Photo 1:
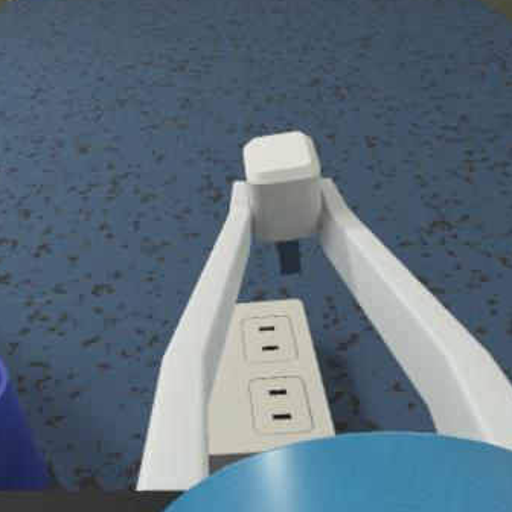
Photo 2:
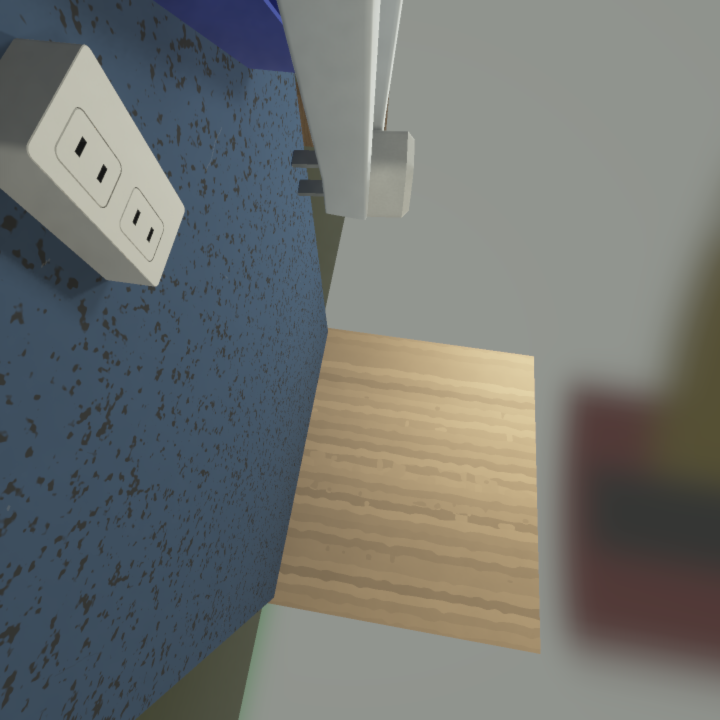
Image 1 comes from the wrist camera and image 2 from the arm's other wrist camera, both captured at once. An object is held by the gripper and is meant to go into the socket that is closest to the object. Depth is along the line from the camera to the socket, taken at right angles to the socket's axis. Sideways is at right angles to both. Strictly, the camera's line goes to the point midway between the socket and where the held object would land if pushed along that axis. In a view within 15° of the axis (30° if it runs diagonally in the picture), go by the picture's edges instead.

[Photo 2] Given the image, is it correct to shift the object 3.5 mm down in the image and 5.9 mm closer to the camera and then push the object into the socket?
Not yet. That move goes the wrong way. Tilt the object's rear end 5 deg down in the image, pivoting on its leading end. Move the object 3.5 mm down in the image and 5.9 mm farther from the camera. Then slide it straight in.
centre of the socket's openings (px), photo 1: (279, 404)
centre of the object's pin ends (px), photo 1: (288, 260)
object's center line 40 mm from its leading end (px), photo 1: (279, 153)
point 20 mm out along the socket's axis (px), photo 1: (280, 372)
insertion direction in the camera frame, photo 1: [0.11, 0.77, 0.62]
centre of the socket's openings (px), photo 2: (91, 160)
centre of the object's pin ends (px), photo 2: (295, 173)
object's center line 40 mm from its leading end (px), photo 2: (409, 176)
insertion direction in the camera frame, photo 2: [-0.99, -0.14, 0.06]
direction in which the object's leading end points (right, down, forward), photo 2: [-1.00, -0.06, 0.07]
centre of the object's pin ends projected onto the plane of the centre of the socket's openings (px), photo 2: (78, 148)
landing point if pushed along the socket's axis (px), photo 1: (285, 417)

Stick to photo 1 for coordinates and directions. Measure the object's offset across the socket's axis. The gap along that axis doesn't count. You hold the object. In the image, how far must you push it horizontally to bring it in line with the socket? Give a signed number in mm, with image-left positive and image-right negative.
+2.4 mm

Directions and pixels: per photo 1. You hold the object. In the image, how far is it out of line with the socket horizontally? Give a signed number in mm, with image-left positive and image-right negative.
-2.4 mm
